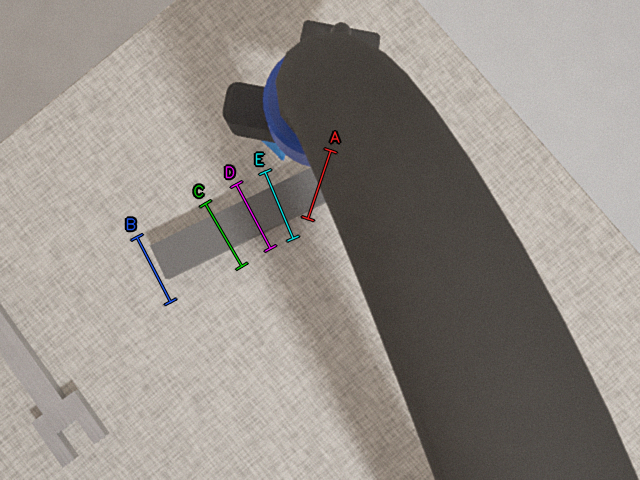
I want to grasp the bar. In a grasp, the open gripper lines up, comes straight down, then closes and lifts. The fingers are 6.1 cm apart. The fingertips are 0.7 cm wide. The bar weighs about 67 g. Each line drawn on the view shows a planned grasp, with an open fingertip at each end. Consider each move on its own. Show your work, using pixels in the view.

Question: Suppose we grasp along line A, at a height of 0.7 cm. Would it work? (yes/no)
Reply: Open fingertips: (307, 218) and (330, 150)
Way in: clear.
The fingers overlap it by 0.9 cm from their tips.
They meet a corner or a slope.
That's too steep for friction to hold.
Answer: no

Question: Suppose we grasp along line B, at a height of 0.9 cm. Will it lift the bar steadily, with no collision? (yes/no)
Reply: Open fingertips: (136, 237) and (170, 301)
Way in: clear.
Between the pads: nothing. They close 0.3 cm to the side of it.
Answer: no
